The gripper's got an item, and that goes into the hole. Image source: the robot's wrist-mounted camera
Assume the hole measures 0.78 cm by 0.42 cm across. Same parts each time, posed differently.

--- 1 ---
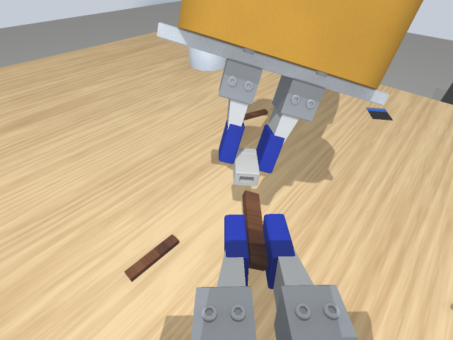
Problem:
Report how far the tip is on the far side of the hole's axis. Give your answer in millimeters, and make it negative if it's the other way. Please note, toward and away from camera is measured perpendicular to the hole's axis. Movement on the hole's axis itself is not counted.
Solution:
1.4
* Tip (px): [250, 194]
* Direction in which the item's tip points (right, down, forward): [0.00, -0.66, 0.75]
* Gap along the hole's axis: 10.0 mm

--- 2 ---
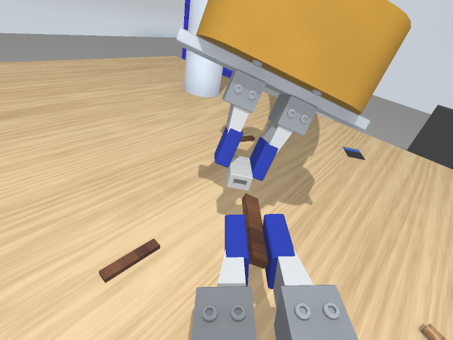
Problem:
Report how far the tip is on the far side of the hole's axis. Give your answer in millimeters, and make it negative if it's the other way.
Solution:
0.9
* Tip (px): [249, 198]
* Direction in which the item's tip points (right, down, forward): [-0.01, -0.55, 0.83]
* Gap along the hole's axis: 13.6 mm

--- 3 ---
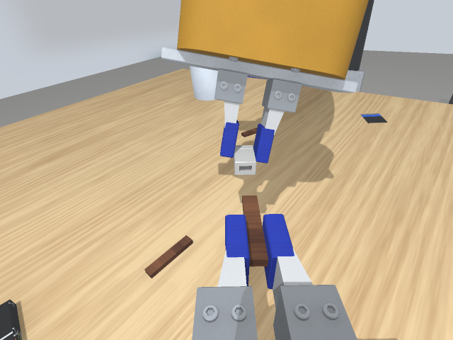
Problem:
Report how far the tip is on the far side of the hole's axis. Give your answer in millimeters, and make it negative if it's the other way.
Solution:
0.0
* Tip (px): [249, 198]
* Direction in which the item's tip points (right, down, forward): [-0.01, -0.55, 0.83]
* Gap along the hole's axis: 28.9 mm

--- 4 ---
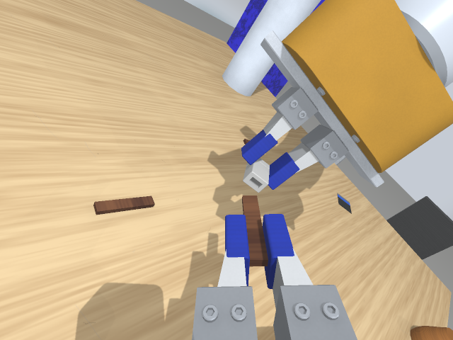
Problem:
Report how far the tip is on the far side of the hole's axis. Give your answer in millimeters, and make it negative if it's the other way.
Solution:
-5.3
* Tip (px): [249, 198]
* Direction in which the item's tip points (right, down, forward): [-0.01, -0.55, 0.83]
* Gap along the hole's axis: 23.5 mm

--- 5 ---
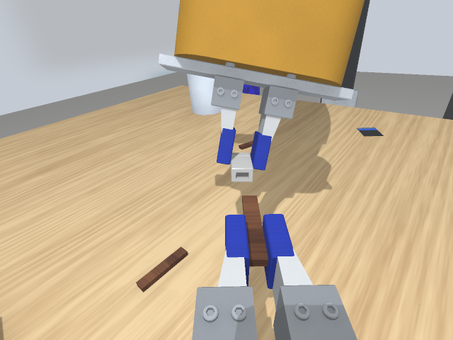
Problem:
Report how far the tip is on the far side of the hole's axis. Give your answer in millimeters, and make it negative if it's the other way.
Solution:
0.4
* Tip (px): [249, 198]
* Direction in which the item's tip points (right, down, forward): [-0.01, -0.55, 0.83]
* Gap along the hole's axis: 24.0 mm

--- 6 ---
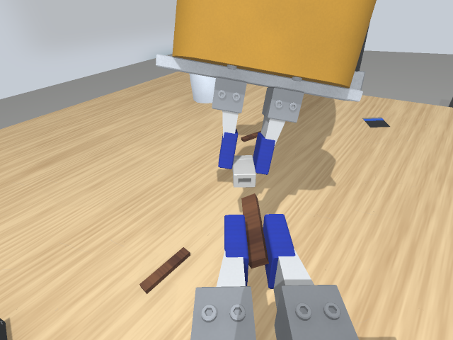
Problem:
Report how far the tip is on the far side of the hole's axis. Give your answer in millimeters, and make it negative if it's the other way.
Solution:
-2.0
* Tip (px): [249, 198]
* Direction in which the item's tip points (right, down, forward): [-0.01, -0.55, 0.83]
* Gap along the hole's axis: 18.8 mm

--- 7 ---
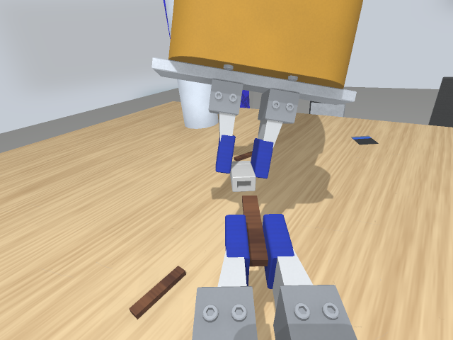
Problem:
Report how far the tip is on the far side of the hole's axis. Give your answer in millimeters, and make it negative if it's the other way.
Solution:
2.0
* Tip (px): [249, 198]
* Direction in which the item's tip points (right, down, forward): [-0.01, -0.55, 0.83]
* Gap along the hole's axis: 12.4 mm

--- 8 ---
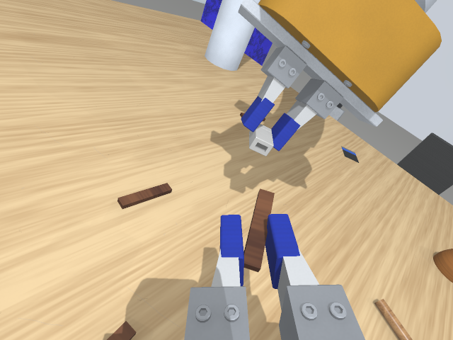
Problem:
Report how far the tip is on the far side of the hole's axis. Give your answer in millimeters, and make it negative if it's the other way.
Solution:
0.8
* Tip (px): [266, 193]
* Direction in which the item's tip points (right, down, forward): [0.26, -0.70, 0.66]
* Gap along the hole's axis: 43.4 mm
